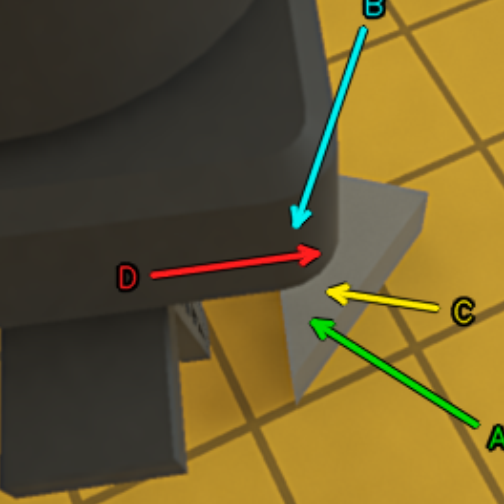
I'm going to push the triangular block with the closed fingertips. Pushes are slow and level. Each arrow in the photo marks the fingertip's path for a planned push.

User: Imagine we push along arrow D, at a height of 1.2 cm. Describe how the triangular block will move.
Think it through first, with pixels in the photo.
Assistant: The push goes from (153, 275) to (316, 253).
In the photo, it goes mostly right.
The center of mass is at (329, 257). Projected to the push's height, it's at (328, 252).
The push's line passes through the center of mass.
Pushing right, through the center of mass, slides it with almost no turn.
Answer: It slides along with almost no turn.
